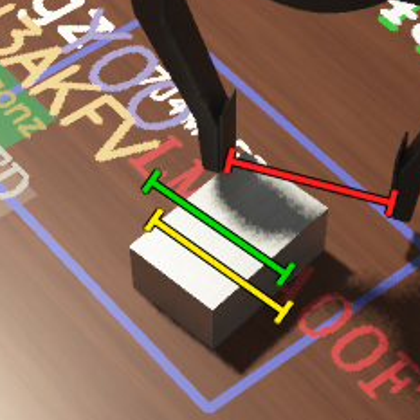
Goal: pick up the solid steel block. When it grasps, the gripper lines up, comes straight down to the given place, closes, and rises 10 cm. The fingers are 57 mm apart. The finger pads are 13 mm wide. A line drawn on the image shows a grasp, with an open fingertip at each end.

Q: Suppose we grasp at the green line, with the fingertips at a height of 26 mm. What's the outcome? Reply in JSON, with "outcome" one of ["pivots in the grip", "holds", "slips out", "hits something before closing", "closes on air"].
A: {"outcome": "closes on air"}
